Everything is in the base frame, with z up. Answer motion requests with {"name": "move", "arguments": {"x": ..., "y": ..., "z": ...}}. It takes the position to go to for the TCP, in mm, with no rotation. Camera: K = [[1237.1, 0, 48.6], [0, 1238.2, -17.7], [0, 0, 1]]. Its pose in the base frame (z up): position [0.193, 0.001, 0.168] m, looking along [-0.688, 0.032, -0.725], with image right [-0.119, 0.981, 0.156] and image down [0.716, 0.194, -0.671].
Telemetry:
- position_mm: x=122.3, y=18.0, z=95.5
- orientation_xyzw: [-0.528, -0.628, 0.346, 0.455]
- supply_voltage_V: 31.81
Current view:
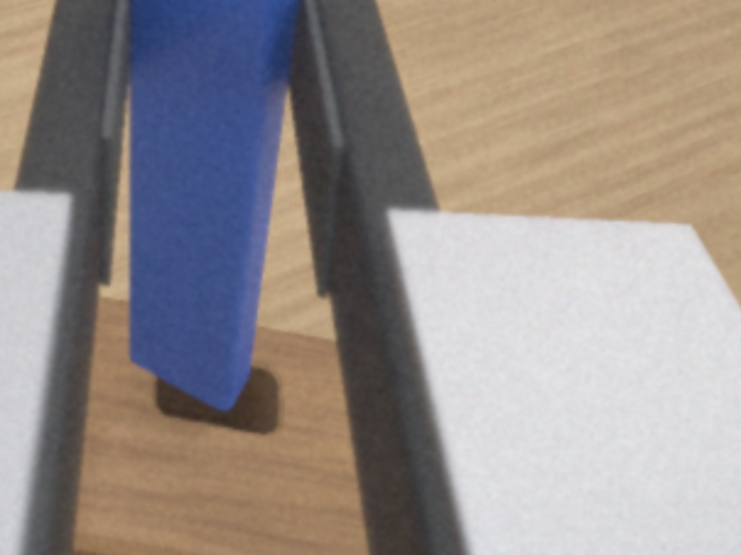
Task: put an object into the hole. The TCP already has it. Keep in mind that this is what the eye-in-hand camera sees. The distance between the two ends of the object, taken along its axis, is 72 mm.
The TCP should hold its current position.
{"name": "move", "arguments": {"x": 122.3, "y": 18.0, "z": 95.5}}

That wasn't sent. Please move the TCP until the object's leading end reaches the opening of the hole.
{"name": "move", "arguments": {"x": 121.5, "y": 22.9, "z": 89.6}}
